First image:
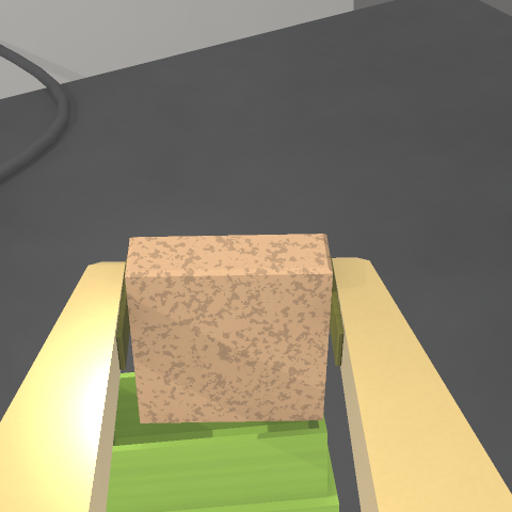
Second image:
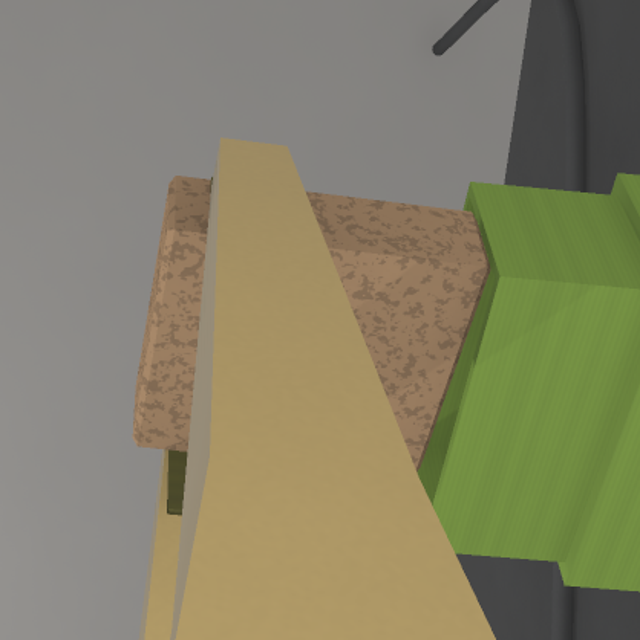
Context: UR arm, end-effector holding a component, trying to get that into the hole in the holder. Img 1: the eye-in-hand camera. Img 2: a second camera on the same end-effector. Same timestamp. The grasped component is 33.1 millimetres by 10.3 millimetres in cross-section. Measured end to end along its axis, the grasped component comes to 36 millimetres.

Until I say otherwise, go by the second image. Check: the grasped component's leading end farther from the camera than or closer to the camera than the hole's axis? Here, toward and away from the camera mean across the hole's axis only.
closer

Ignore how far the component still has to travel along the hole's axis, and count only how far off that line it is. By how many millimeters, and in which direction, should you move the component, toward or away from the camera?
4 mm away from the camera

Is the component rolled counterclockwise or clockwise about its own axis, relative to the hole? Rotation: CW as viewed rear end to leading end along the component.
clockwise

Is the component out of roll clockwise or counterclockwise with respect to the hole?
clockwise

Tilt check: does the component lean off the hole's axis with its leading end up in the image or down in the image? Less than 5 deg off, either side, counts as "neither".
neither

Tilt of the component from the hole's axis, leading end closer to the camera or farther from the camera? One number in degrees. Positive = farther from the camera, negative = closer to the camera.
+2

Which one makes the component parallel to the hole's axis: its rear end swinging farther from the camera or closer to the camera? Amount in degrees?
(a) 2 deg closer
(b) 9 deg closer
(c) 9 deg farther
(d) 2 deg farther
d
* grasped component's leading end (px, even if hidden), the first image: (231, 402)
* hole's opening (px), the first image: (207, 402)
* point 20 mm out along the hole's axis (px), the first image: (199, 322)
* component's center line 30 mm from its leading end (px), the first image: (228, 279)
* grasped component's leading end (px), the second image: (447, 348)
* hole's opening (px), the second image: (446, 369)
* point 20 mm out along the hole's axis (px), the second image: (283, 355)
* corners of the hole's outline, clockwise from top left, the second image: (469, 196), (495, 279), (423, 536), (407, 442)
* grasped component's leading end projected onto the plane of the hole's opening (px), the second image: (455, 349)
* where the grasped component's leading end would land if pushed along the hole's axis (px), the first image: (231, 406)
